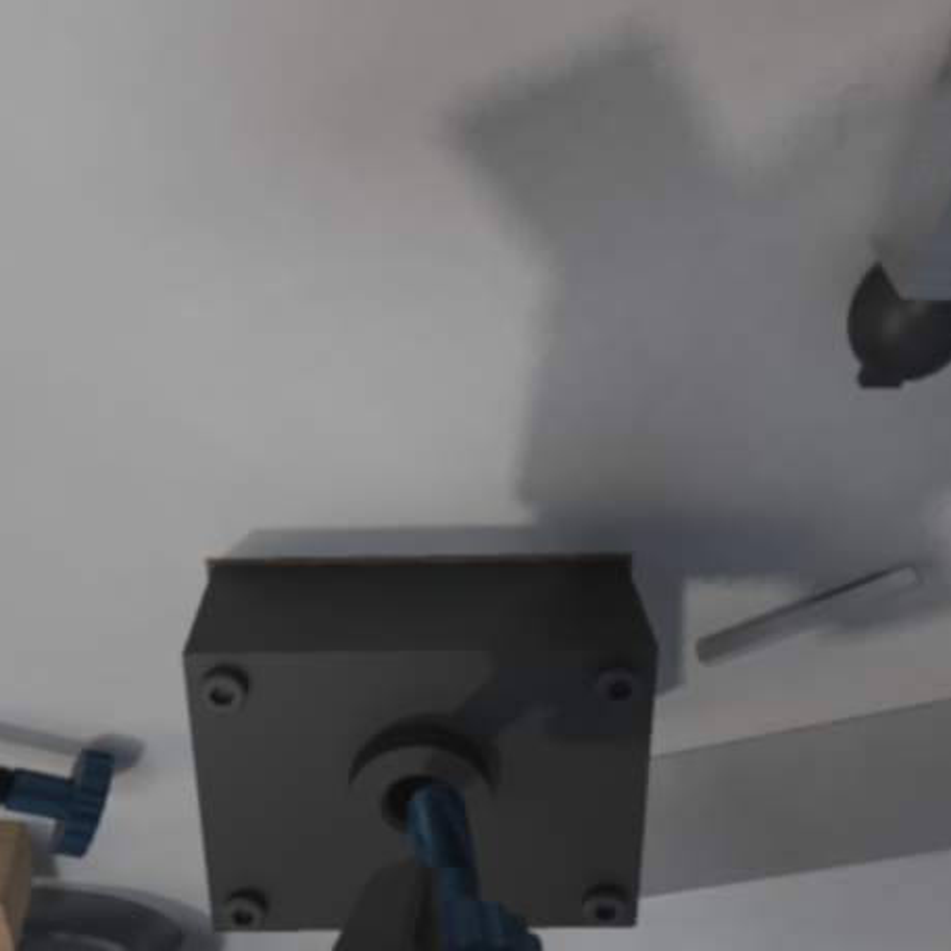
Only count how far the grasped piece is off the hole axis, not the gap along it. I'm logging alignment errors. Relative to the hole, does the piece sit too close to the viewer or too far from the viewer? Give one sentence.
It sits too close to the viewer.
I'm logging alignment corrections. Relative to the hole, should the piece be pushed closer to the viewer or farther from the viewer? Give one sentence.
It should be pushed farther from the viewer.
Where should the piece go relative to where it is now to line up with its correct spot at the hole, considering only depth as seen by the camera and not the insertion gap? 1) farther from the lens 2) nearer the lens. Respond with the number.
1
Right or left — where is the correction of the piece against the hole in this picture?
Left
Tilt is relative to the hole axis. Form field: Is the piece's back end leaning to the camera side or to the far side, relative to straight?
The back end leans 6.8° to the camera side.
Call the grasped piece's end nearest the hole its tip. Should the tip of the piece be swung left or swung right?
It should be swung right.
